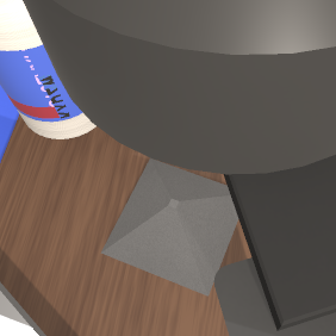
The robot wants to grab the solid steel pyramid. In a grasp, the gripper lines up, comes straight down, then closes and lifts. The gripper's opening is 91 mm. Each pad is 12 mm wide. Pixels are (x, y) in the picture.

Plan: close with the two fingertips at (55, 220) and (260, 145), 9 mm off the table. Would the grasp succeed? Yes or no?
No
